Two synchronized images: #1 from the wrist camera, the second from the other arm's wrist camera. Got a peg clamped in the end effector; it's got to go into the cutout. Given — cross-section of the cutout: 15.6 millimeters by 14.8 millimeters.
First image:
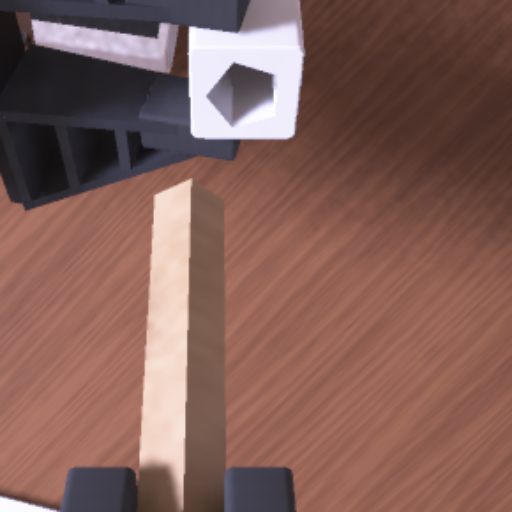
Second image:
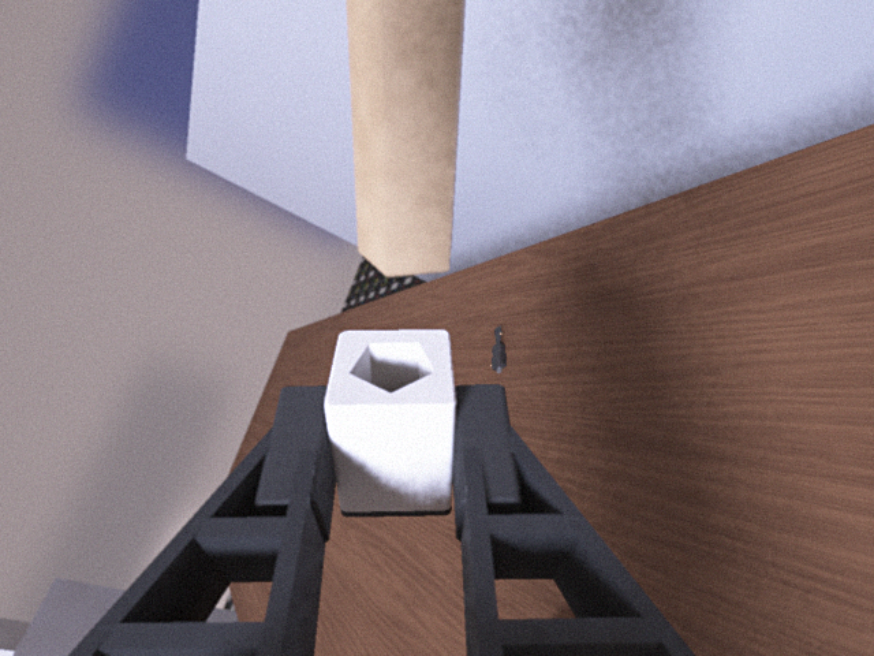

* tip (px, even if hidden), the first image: [189, 203]
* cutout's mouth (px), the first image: [244, 96]
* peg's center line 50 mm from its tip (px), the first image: [182, 439]
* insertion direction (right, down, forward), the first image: [0.01, -0.87, 0.50]
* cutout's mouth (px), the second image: [392, 364]
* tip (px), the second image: [408, 257]
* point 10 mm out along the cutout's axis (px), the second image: [390, 318]
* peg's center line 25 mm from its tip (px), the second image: [410, 51]
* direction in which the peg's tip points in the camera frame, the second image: [-0.03, 0.83, 0.55]
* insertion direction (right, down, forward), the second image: [0.00, 0.83, 0.56]
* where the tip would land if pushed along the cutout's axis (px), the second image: [412, 404]
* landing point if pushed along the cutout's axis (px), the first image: [192, 111]
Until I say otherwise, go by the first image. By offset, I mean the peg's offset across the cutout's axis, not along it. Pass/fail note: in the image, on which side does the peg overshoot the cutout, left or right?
Left
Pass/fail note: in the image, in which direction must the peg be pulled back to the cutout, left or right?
Right
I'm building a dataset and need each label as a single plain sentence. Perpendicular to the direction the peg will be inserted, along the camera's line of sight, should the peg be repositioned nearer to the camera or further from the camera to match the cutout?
It should be repositioned nearer to the camera.
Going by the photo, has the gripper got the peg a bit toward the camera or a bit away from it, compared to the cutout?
A bit away from the camera, 4 mm.
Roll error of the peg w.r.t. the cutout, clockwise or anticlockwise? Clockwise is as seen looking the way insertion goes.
clockwise
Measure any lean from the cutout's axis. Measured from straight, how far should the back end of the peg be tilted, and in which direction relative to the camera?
2°, toward the camera
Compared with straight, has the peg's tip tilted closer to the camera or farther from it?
Closer to the camera.
